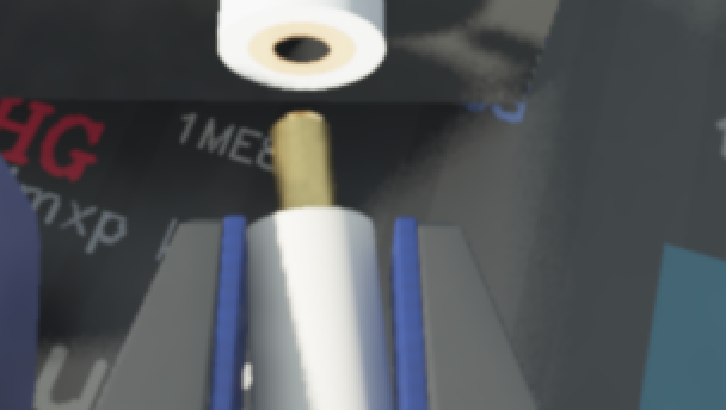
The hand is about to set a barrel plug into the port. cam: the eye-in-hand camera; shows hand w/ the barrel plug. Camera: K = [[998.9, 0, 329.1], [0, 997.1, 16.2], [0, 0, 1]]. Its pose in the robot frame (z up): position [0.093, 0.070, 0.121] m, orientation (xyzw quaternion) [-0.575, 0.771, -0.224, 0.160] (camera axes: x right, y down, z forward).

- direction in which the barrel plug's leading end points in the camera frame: [-0.09, -0.84, 0.53]

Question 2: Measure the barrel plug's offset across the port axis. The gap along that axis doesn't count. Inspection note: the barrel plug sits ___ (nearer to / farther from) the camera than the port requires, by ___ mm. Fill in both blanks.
Farther from, 1.1 mm
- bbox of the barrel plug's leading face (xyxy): [279, 112, 319, 131]
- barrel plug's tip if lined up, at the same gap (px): [300, 116]
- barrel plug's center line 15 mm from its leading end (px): [312, 276]
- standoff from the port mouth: 7.3 mm
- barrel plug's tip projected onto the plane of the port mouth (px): [301, 55]
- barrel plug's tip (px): [299, 122]

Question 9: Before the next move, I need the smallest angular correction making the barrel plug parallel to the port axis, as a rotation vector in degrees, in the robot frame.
[0, 0, -5]
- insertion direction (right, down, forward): [0.01, -0.85, 0.53]

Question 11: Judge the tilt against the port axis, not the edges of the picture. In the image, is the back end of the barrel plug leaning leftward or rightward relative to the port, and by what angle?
Rightward, 5°

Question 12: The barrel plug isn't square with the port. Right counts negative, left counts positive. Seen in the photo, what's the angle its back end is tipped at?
-5°

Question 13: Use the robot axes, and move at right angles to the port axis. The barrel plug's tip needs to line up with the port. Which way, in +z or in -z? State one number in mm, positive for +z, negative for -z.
1.1

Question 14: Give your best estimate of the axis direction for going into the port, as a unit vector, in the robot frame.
[0.96, -0.29, 0.00]
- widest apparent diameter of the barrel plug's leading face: 40 px
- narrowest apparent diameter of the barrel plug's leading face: 18 px
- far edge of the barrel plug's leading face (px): [299, 131]

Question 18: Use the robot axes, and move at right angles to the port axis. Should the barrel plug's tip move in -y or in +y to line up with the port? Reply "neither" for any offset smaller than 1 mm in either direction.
neither
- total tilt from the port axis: 5°
